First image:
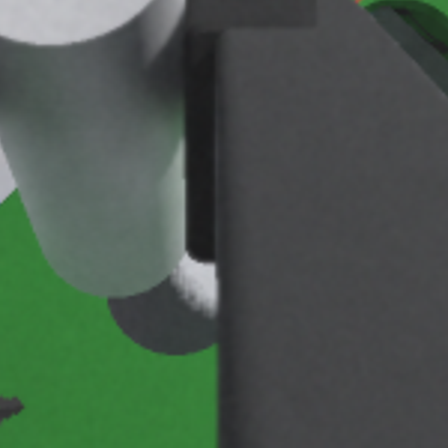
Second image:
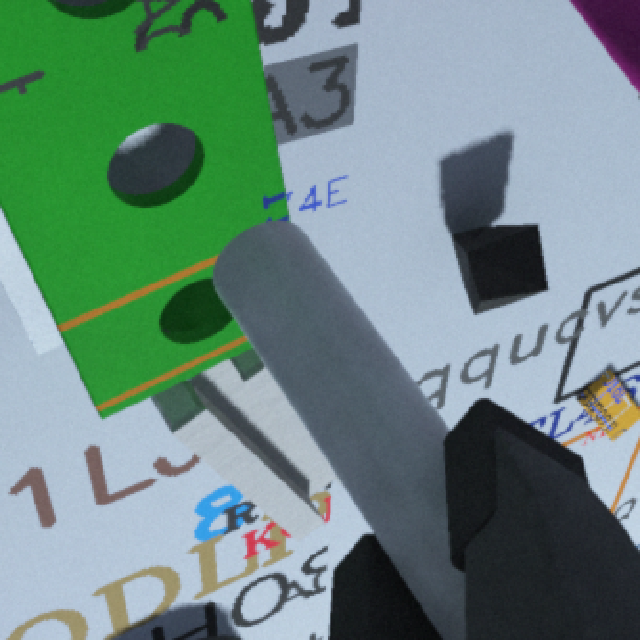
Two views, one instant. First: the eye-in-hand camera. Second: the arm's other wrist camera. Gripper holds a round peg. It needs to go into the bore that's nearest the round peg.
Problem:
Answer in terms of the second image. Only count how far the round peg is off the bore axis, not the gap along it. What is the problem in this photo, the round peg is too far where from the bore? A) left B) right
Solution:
B

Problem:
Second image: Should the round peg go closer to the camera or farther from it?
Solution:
Farther
